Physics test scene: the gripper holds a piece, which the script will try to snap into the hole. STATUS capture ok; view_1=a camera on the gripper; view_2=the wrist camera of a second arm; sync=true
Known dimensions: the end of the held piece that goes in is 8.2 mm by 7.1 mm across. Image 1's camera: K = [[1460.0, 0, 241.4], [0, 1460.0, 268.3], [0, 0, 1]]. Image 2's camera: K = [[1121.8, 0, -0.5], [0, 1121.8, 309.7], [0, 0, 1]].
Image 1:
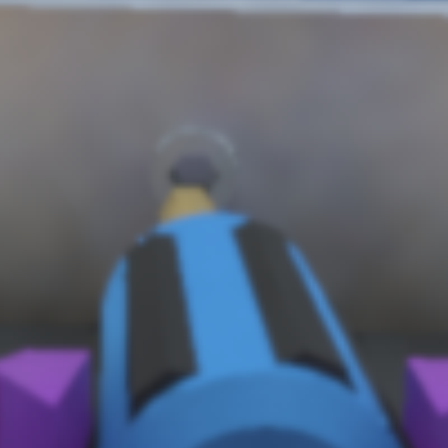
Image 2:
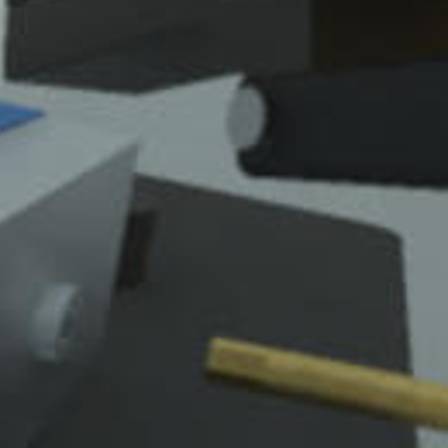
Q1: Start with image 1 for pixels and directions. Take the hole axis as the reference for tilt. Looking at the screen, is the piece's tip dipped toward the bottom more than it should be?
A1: Yes

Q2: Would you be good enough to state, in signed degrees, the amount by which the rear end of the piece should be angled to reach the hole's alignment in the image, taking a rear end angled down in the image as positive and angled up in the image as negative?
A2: +2°

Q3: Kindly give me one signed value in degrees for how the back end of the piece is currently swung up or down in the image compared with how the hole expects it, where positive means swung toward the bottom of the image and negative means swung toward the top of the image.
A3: -2°

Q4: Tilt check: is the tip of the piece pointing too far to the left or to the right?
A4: left

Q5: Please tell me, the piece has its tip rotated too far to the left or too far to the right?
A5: Too far to the left.
